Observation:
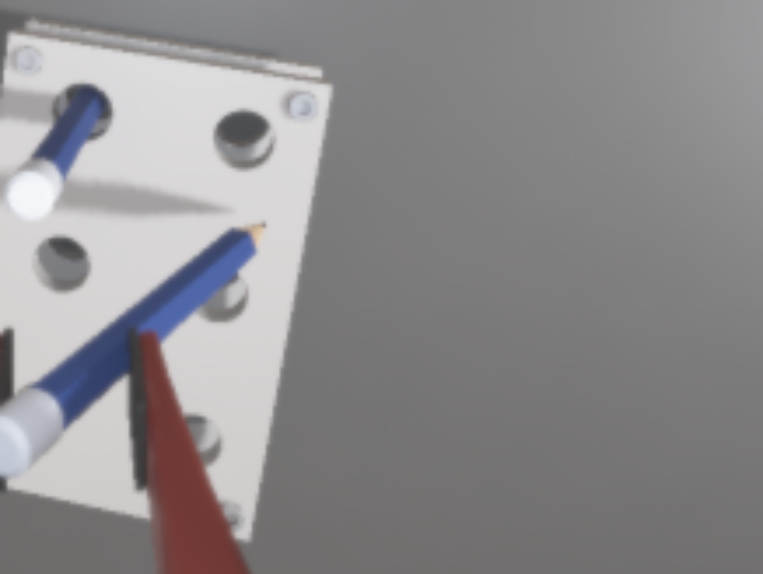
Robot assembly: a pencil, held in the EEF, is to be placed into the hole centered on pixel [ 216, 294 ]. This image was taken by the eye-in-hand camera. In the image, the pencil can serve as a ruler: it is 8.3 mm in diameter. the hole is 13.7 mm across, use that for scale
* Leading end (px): [264, 224]
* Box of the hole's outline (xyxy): [187, 266, 247, 323]
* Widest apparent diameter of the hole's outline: 60 px
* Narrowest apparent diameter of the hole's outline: 56 px
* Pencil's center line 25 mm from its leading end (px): [223, 259]
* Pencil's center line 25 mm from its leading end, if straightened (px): [270, 265]
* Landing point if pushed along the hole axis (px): [263, 214]

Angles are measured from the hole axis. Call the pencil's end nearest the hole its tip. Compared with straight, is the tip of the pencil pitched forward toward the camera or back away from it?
The tip is pitched back away from the camera.

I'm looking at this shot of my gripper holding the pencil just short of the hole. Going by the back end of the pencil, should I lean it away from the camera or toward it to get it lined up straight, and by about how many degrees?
Away from the camera, 2°

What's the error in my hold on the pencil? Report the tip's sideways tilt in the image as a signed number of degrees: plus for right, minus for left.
21°

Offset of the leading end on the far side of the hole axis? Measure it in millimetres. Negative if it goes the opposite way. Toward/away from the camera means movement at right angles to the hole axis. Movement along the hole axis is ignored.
-19

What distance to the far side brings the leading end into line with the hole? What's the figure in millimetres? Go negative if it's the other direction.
19
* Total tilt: 21 degrees
